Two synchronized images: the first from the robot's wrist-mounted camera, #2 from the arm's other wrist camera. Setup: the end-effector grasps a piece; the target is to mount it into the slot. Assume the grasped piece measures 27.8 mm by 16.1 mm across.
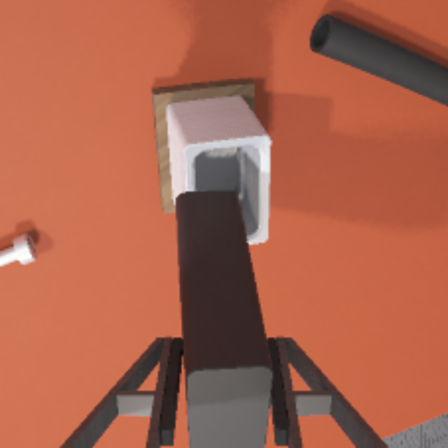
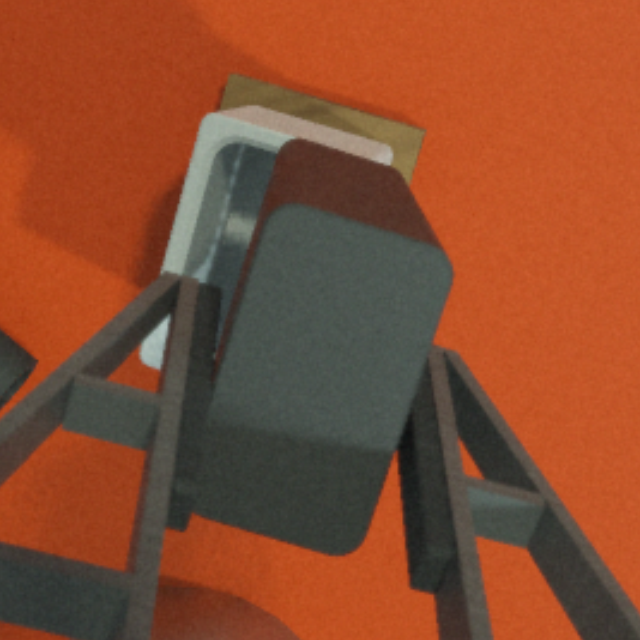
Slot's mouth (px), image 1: [229, 197]
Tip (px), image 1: [207, 235]
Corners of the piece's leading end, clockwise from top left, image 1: [174, 191], [239, 189], [236, 274], [178, 277]
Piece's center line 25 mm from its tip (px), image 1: [214, 298]
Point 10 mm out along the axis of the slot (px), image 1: [238, 216]
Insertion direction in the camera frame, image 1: [-0.23, -0.67, 0.70]
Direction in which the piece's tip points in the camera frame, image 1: [-0.09, -0.70, 0.71]
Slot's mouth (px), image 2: [253, 264]
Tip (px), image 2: [313, 260]
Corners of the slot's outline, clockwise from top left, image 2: [218, 136], [349, 176], [287, 390], [160, 350]
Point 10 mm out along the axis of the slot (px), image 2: [238, 276]
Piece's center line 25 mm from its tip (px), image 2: [313, 301]
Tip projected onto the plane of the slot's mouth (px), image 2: [323, 249]
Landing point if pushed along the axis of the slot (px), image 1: [200, 215]
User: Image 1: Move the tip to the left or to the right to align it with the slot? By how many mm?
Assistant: Right, 9 mm
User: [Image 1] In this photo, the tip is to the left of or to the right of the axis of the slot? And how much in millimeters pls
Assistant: Left, 9 mm
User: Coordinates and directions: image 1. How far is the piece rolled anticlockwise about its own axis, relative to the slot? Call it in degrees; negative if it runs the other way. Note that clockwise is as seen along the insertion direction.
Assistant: -2
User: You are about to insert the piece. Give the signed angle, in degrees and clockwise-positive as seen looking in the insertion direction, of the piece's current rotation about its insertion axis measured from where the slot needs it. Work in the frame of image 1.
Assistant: +2°
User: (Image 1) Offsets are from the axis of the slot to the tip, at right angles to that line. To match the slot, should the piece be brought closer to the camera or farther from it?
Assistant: Closer
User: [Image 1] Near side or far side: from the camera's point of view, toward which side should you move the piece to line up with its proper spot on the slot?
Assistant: Near side
